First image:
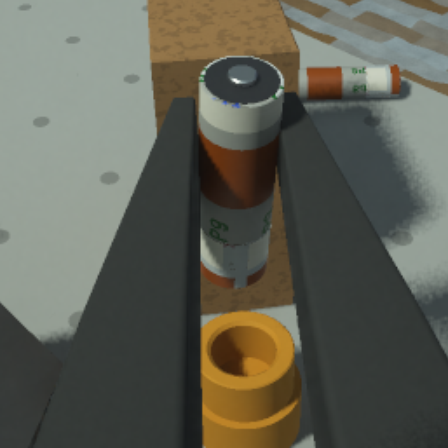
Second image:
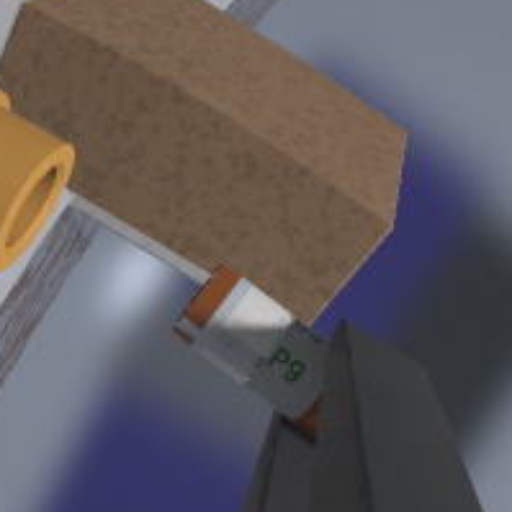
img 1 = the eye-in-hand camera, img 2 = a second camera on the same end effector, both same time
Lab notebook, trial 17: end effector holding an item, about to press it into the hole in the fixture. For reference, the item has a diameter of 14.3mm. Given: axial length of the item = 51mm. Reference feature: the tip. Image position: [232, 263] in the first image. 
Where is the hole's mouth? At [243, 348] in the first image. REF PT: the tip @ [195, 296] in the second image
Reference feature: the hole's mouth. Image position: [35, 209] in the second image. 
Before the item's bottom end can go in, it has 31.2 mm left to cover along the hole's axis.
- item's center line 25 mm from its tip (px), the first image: [236, 182]

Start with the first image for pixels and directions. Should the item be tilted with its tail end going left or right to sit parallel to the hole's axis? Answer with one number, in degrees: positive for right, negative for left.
-3

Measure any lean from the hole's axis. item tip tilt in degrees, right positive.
-3
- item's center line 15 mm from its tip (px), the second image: [267, 349]

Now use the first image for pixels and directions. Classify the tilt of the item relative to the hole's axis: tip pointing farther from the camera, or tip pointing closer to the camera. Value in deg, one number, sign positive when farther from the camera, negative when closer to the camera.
5
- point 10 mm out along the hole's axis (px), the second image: [84, 238]
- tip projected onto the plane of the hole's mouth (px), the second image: [38, 202]
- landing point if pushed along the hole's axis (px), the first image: [237, 348]

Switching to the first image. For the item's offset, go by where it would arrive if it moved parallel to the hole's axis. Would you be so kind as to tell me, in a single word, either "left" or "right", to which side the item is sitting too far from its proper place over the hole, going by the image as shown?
left

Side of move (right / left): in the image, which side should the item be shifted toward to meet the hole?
Right
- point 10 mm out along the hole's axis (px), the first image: [242, 323]

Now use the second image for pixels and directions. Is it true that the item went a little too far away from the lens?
No

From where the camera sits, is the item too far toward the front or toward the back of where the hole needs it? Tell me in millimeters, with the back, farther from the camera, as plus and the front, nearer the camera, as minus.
-1 mm
